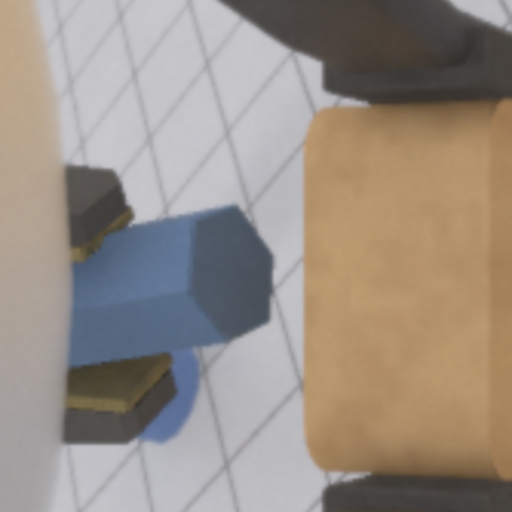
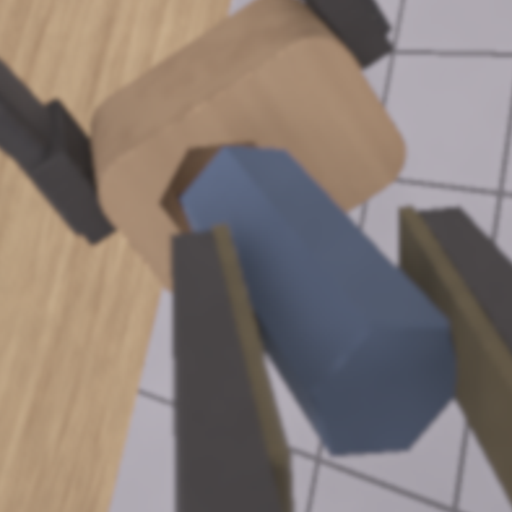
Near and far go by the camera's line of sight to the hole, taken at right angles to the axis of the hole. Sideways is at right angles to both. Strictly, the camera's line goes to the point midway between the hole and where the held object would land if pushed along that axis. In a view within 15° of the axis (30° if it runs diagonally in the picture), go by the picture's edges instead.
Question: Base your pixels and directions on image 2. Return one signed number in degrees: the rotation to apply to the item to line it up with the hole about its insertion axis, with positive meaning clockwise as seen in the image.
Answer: -14

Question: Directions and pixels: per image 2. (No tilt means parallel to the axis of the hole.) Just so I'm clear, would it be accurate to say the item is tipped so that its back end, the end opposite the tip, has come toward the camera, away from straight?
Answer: No

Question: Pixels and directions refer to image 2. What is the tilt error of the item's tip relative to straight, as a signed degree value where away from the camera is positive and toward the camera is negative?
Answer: -5°

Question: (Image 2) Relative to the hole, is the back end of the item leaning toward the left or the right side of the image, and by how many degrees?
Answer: Toward the right side, 9 degrees

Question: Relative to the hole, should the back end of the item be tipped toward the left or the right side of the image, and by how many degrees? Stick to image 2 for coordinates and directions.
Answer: Toward the left side, 9 degrees

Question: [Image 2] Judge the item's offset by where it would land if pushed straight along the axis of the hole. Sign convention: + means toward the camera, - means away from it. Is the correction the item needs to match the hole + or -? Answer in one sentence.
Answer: The correction is -.

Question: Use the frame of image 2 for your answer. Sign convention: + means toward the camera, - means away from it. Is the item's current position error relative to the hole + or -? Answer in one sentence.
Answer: The error is +.
